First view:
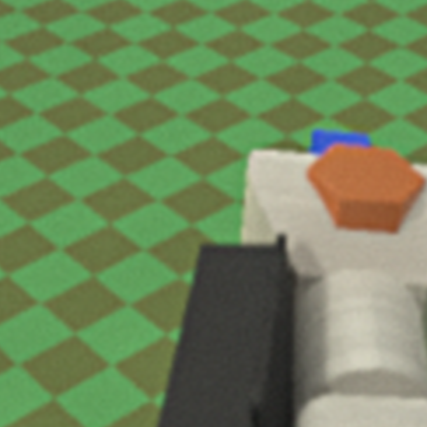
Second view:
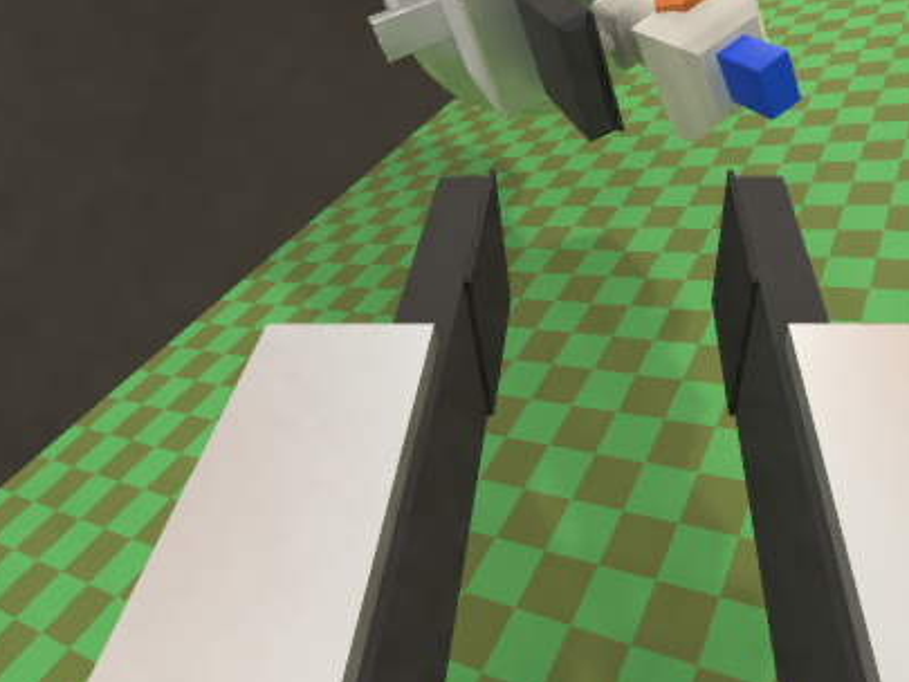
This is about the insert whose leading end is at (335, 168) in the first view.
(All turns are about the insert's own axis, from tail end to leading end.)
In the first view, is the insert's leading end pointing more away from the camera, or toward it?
Away

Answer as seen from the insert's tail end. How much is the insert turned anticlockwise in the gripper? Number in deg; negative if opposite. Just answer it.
-10
